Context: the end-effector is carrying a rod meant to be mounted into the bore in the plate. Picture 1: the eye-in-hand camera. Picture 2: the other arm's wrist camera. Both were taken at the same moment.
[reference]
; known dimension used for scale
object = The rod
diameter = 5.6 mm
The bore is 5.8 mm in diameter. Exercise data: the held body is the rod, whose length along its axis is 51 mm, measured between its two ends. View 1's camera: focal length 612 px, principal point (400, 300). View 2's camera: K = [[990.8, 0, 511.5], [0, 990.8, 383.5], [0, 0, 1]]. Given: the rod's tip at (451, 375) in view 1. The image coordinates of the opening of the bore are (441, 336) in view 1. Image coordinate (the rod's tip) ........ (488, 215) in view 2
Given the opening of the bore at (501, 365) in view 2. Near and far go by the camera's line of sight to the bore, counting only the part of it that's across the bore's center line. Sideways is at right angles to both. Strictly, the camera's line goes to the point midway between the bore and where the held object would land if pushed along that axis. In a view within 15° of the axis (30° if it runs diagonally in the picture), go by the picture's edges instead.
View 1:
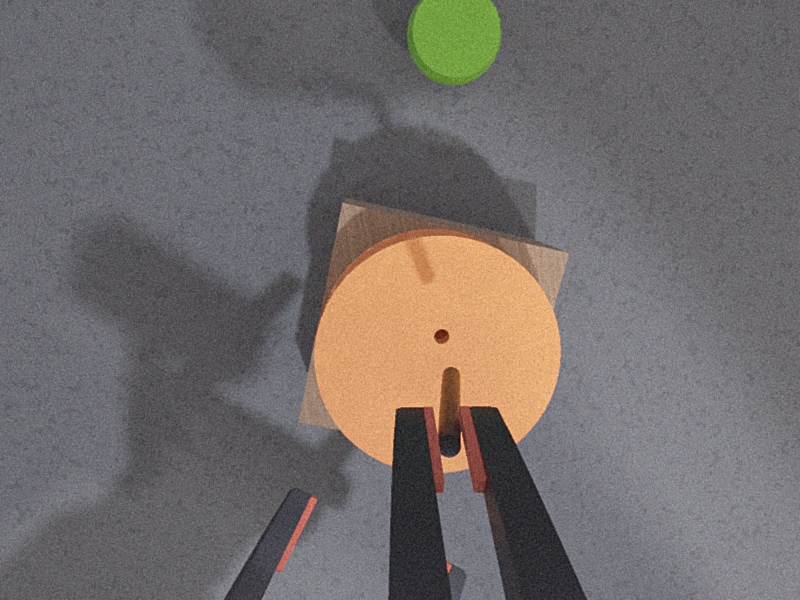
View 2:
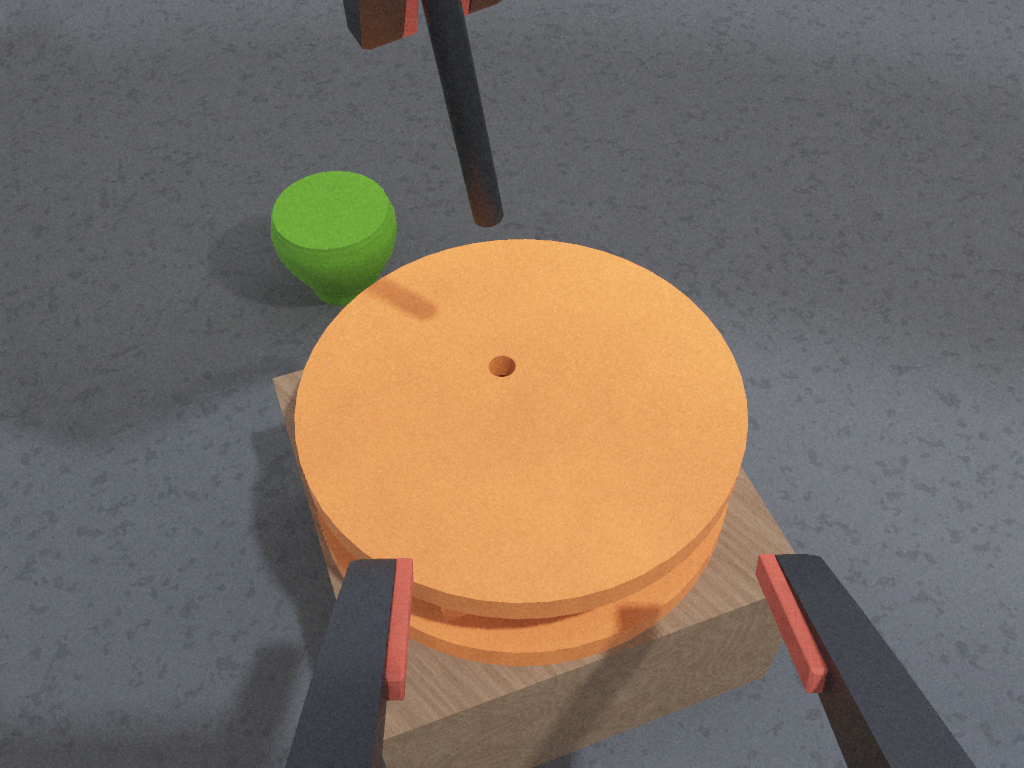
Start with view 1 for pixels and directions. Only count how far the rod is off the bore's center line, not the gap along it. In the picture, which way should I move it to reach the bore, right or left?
right
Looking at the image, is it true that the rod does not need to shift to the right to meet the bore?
No
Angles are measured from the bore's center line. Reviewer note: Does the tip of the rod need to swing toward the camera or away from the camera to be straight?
The tip needs to swing 4° toward the camera.
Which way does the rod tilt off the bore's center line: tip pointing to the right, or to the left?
right
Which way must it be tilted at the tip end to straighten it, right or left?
left
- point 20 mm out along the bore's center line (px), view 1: (448, 351)
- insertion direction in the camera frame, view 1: [-0.05, -0.20, 0.98]
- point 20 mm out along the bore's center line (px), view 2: (499, 301)
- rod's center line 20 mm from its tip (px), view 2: (469, 129)
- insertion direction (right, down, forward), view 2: [0.01, 0.62, 0.79]
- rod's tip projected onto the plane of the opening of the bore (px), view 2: (494, 371)
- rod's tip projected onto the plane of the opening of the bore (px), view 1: (436, 337)
